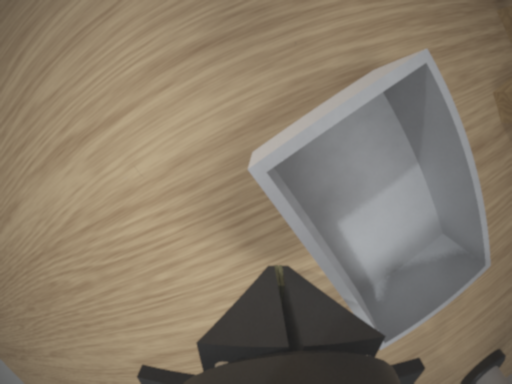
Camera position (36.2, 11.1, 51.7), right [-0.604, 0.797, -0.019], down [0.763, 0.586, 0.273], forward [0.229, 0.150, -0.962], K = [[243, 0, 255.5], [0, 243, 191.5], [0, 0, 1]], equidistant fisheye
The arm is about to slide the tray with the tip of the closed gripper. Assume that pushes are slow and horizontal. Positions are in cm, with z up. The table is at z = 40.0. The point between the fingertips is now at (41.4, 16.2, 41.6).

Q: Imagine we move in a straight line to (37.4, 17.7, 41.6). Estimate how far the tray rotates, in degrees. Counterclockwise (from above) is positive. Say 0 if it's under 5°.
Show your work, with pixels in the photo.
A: The push goes from (277, 275) to (351, 233).
In the photo, it goes mostly right.
The center of mass is at (386, 210).
The push's line passes through the center of mass.
Pushing right, through the center of mass, slides it with almost no turn.
Answer: 0
